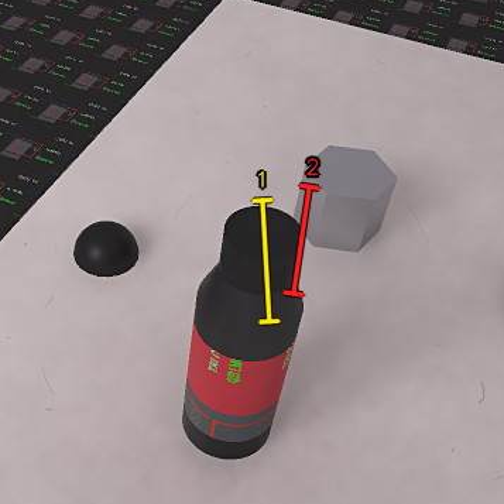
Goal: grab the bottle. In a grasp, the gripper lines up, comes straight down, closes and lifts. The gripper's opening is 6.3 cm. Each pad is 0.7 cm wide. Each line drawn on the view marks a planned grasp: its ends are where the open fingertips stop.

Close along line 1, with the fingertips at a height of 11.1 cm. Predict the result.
It's held firmly, and lifts cleanly.
